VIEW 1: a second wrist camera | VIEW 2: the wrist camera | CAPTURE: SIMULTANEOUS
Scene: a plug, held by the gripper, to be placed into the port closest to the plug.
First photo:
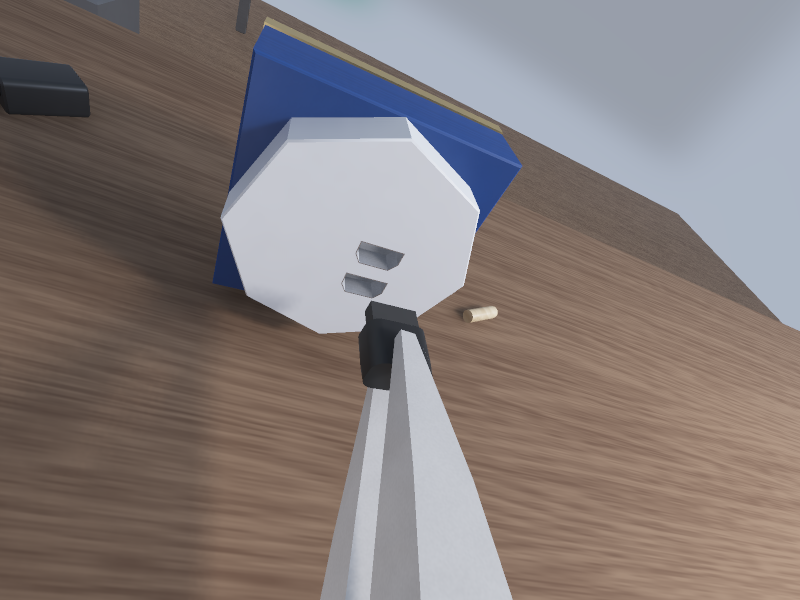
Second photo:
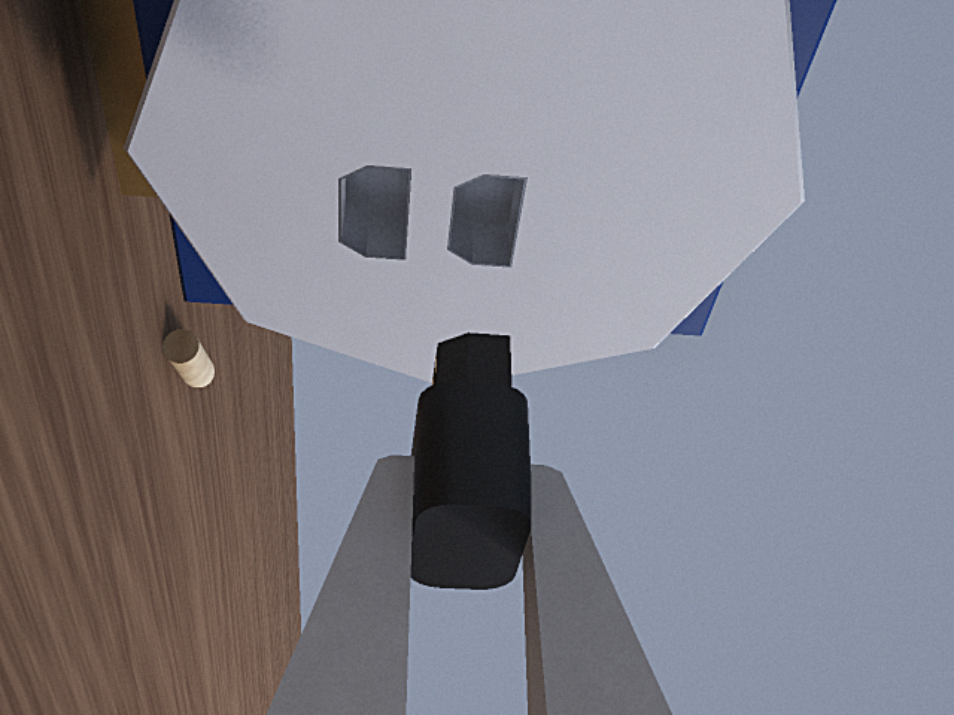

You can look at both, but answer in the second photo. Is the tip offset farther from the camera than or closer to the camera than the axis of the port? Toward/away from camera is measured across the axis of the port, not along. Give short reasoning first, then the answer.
The second photo: tip at (467, 372), port at (484, 222)
The first photo: tip at (388, 314), port at (378, 257)
Let g be the gap along the axis, d the offset away from the second photo's camera, and s the offset to the right in the second photo
s ≈ -2.9 mm
In the second photo it looks 23.1 mm out along the axis: 0.67 g + 0.74 d + 0.01 s = 23.1
In the first photo it looks 1.5 mm across the axis (right is positive): 0.93 d + 0.37 s = 1.5
Solving: g = 31.5 mm, d = 2.8 mm
Answer: farther
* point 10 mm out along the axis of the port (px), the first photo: (379, 272)
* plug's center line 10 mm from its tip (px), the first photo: (391, 333)
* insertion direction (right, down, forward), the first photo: [-0.10, -0.72, 0.68]
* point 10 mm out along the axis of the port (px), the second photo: (485, 262)
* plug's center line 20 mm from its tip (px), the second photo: (467, 482)
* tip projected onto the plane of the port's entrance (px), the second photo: (468, 233)
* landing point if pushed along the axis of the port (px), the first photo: (382, 263)
